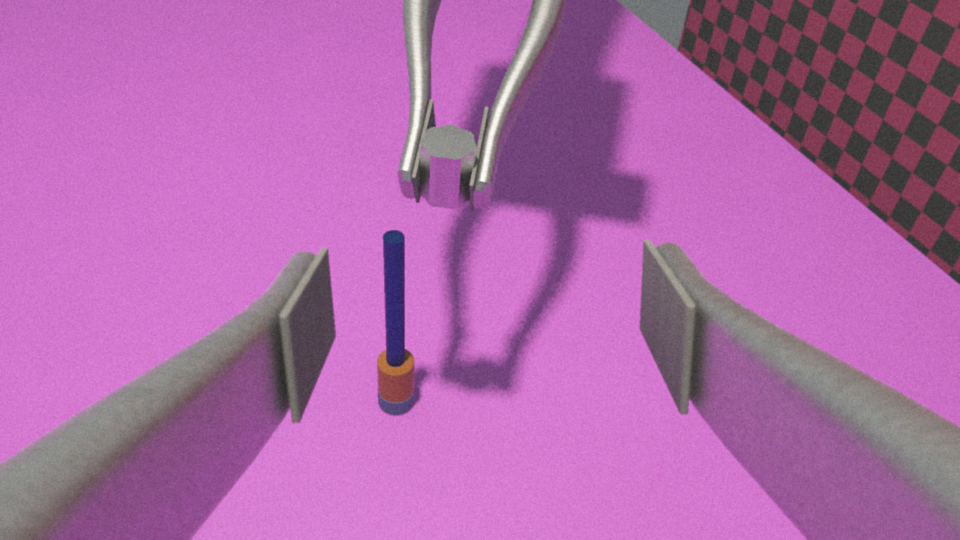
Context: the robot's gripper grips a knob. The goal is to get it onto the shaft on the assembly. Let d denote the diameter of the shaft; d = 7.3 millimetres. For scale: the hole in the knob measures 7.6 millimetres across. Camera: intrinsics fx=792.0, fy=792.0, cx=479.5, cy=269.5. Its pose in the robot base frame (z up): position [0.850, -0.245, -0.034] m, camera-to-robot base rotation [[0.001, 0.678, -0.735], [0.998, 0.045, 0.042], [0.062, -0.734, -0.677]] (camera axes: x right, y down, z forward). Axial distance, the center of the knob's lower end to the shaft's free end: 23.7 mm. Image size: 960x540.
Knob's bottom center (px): [445, 192]
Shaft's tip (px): [393, 236]
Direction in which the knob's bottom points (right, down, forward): [-0.08, 0.69, 0.72]
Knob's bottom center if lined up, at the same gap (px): [392, 178]
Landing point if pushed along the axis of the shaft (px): [443, 249]
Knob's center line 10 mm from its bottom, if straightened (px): [446, 165]
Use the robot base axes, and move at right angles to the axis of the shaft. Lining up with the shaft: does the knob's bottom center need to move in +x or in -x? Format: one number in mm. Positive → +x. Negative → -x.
-5
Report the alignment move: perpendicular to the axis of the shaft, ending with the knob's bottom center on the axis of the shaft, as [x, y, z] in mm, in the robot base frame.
[-5.4, -16.6, 0.0]
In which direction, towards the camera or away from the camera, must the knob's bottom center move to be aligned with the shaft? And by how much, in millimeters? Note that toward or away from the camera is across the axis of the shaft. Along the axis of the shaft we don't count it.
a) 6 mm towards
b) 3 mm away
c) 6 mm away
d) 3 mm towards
c
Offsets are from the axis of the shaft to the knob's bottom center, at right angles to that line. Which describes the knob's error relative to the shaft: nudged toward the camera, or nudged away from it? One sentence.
It's nudged toward the camera.
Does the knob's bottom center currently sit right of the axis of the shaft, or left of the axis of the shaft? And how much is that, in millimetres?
16 mm right
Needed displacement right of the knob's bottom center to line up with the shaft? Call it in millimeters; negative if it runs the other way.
-16
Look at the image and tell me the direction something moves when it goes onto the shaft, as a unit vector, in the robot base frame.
[0.00, 0.00, -1.00]
